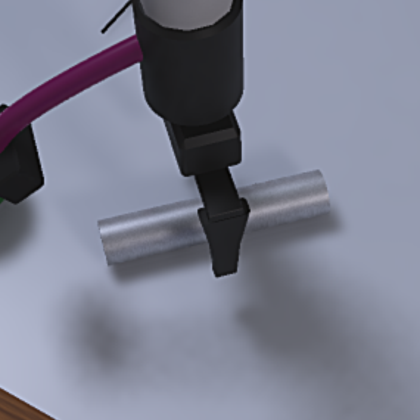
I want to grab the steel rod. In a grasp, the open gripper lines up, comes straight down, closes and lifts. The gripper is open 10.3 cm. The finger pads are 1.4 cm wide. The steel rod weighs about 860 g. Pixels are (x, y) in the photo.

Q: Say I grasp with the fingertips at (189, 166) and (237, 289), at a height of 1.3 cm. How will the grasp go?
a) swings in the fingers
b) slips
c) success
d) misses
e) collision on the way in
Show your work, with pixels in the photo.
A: Way in: clear.
The fingers overlap it by 1.7 cm from their tips.
Width at the pads: 3.0 cm
Once gripped, the pads press on it head-on.
Weight: about 860 g
Center of mass: (214, 217), 0.3 cm horizontally from the middle of where it's gripped
The pads can hold that.
Answer: c
